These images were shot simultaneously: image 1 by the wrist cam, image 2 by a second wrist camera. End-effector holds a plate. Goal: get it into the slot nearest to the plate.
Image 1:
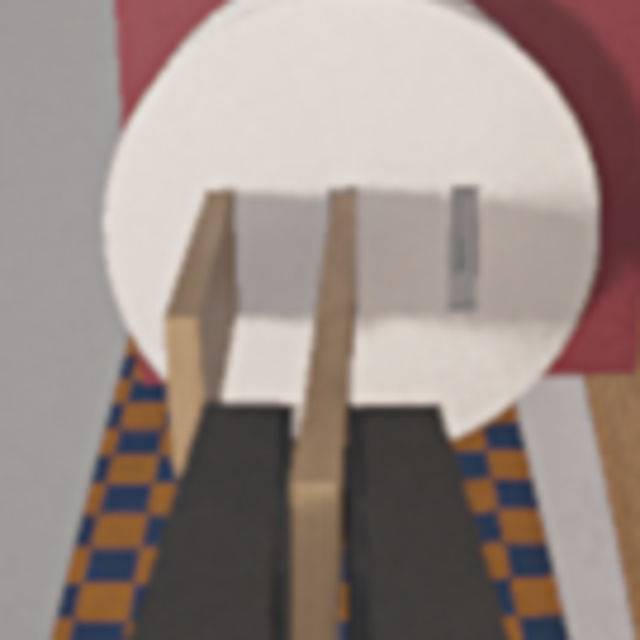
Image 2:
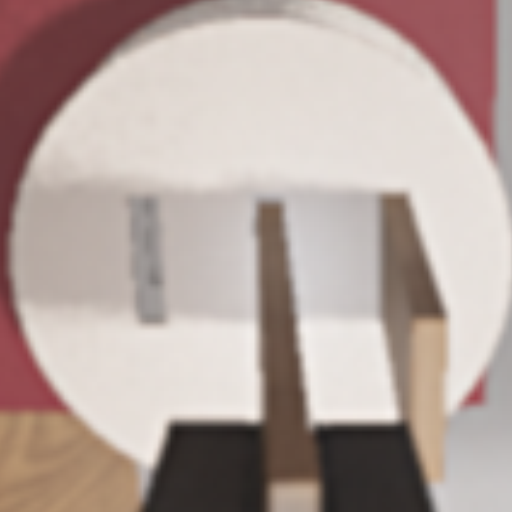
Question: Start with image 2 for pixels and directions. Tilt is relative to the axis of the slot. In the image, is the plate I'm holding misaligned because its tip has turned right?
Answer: No
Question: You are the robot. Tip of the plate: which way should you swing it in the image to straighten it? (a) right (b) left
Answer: a
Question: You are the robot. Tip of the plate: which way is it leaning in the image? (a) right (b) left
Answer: b
